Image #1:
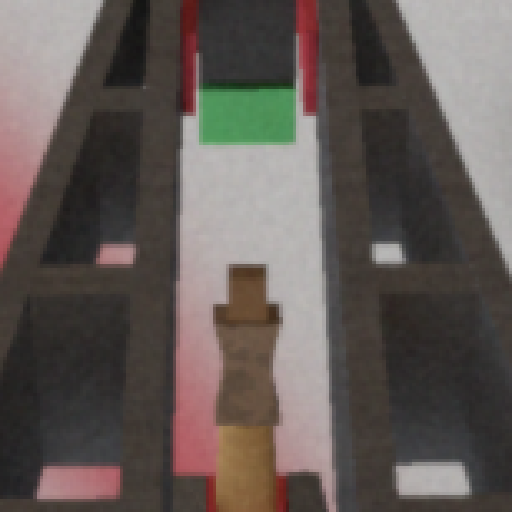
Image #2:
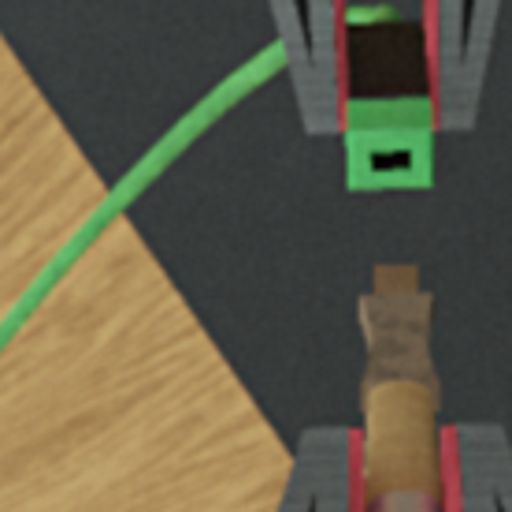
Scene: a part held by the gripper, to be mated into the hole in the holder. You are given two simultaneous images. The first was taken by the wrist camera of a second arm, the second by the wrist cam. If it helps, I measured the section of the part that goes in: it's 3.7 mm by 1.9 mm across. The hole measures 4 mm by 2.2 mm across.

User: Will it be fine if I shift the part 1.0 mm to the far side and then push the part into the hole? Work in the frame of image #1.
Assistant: Not yet. That move goes the wrong way. Shift the part 1.0 mm to the near side. Then slide it straight in.
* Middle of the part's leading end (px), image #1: (247, 271)
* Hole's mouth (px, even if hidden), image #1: (247, 123)
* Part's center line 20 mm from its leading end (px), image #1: (247, 431)
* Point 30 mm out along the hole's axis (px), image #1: (246, 380)
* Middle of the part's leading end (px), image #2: (395, 273)
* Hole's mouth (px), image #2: (391, 160)
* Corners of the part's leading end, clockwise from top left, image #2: (374, 265), (416, 264), (416, 282), (374, 283)
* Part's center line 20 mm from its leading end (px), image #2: (400, 415)
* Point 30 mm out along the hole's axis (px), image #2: (397, 347)
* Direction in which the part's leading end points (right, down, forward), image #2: [-0.01, -0.50, 0.87]
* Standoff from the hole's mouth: 17.7 mm
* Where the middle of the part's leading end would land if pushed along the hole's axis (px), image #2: (391, 170)
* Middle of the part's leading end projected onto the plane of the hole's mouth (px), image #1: (247, 115)
